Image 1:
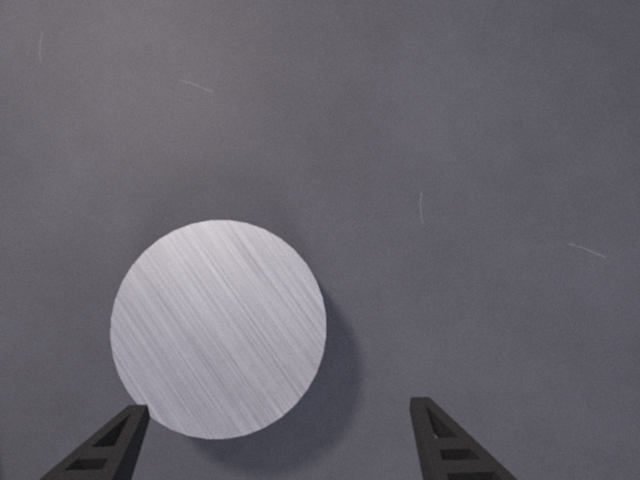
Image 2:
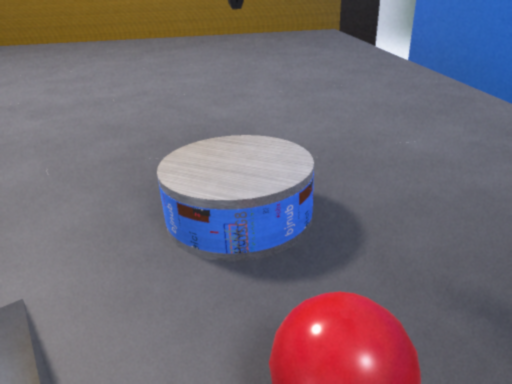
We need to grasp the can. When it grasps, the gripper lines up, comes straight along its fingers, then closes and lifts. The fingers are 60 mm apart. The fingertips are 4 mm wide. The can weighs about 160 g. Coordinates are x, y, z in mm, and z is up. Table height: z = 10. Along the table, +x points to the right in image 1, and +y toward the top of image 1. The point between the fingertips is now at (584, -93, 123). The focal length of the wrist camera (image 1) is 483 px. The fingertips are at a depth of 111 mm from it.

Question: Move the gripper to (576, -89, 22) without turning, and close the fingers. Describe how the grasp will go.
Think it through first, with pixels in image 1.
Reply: Open fingertips: (212, 347) and (349, 343)
Their height above the table: 12 mm
Way in: a finger hits the can at (200, 400).
Answer: A finger hits the can on the way in.

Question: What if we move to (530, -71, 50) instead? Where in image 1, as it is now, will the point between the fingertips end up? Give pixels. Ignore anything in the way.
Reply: (154, 304)
